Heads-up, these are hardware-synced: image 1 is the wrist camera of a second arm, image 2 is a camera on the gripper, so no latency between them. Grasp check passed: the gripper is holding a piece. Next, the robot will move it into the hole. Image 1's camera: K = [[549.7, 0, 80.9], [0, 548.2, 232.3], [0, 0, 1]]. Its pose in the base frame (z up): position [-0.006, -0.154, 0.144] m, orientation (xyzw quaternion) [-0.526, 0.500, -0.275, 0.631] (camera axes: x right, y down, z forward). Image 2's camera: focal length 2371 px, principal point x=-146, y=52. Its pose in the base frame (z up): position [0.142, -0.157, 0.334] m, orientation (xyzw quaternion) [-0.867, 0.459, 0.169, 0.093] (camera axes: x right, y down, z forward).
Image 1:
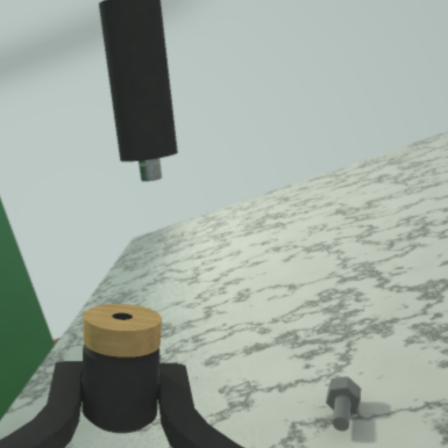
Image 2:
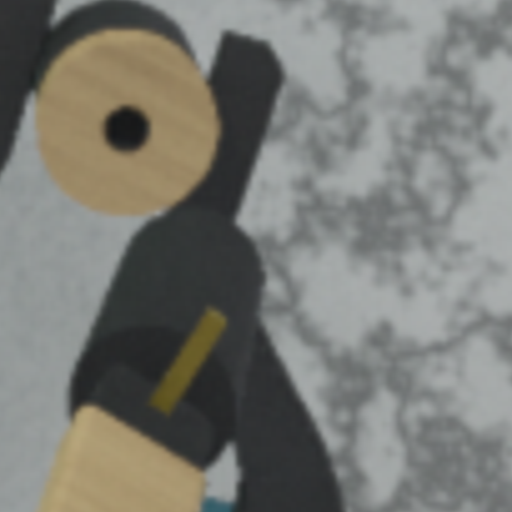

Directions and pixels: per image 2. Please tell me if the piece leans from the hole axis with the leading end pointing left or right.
right
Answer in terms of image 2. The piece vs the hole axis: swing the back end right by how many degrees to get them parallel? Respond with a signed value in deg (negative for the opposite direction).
9.9
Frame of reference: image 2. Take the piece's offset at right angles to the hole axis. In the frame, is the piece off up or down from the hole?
down
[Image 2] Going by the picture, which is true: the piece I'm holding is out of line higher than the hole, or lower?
lower
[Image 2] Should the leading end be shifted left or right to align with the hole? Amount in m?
left, 0.004 m
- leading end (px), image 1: x=151, y=179
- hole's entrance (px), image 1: x=122, y=316
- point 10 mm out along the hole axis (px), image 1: x=123, y=272
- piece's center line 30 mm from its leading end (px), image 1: x=132, y=24
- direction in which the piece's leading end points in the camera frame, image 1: [0.15, 0.96, 0.23]
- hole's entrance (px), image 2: x=126, y=129
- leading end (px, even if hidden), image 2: x=197, y=260
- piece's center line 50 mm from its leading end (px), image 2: x=123, y=493
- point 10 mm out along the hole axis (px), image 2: x=132, y=156
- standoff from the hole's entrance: 0.030 m
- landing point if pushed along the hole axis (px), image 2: x=170, y=166
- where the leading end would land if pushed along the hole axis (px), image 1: x=145, y=320
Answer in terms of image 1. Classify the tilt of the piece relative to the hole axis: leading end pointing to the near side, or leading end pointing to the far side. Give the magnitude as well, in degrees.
far side, 3.1°
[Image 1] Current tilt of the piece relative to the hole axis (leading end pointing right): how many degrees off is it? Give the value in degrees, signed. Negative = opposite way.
9.4
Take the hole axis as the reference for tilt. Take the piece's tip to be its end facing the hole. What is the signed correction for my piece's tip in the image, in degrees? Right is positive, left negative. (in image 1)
-9.4°
